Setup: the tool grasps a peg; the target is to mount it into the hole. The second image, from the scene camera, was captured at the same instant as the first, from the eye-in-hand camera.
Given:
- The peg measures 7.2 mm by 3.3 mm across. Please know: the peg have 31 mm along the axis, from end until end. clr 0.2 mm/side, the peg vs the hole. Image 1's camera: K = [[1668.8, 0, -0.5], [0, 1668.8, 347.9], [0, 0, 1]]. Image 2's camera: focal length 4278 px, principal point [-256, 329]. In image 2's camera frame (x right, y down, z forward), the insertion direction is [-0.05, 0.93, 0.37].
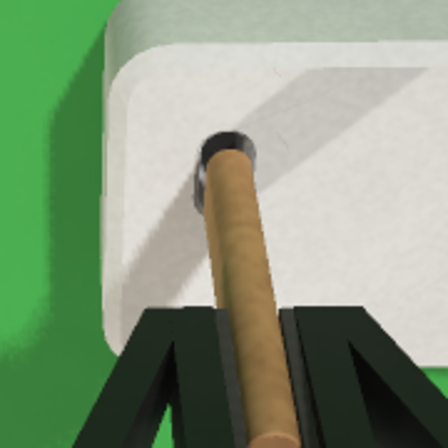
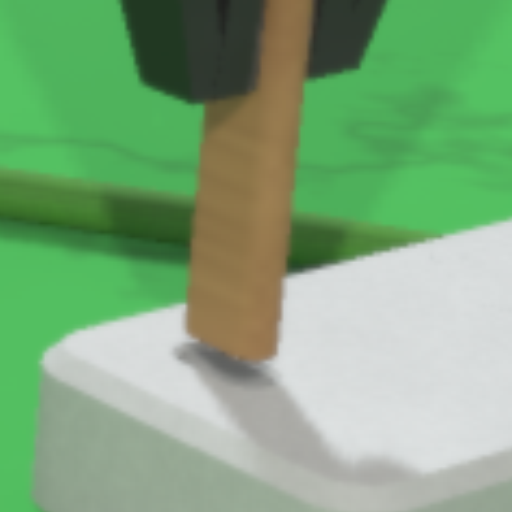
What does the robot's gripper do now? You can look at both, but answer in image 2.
It's lined up and straight, so slide it straight in.
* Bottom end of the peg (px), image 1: [226, 188]
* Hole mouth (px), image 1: [224, 176]
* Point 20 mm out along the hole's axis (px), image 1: [250, 347]
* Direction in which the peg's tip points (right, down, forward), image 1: [0.02, -0.64, 0.77]
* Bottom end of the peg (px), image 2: [230, 343]
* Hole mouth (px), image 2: [227, 364]
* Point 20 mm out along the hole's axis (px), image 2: [256, 67]
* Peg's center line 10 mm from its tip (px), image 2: [244, 195]
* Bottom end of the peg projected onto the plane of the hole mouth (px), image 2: [228, 364]
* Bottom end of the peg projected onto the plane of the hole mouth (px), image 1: [225, 176]
